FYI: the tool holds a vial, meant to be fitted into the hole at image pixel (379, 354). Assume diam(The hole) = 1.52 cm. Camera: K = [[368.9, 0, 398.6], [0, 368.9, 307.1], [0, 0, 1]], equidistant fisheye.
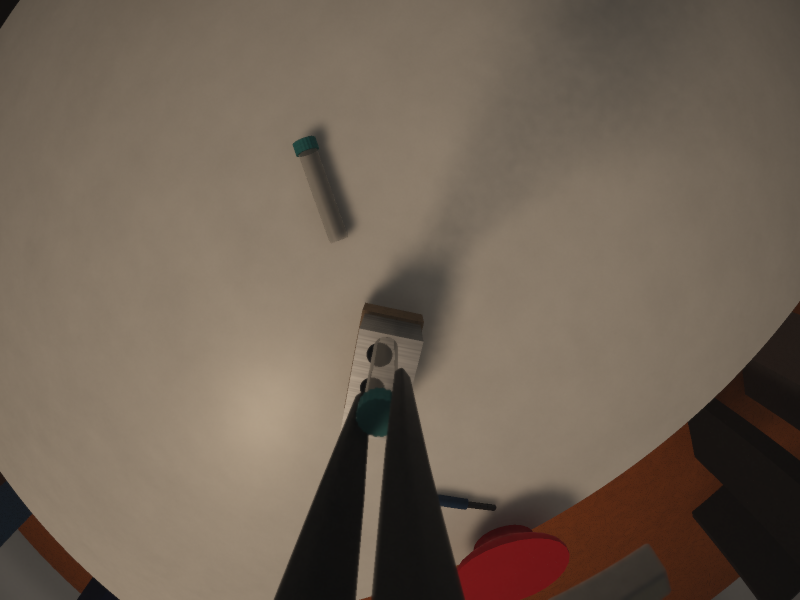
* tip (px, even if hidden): [385, 347]
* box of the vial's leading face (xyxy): [375, 337, 396, 357]
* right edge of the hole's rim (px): [392, 356]
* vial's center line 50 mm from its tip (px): [381, 389]
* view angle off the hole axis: 22°
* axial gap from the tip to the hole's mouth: 13.2 mm
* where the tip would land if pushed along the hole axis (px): [386, 339]
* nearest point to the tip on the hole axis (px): [378, 363]
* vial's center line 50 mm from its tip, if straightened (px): [381, 389]

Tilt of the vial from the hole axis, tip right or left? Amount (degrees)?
0°

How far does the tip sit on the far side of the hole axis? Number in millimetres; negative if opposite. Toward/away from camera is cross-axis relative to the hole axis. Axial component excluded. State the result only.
-9.9

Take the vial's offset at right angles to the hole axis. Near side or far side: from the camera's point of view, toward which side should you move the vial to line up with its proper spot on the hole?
Far side

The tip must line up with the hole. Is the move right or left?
left

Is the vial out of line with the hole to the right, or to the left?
right
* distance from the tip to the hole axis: 10.4 mm
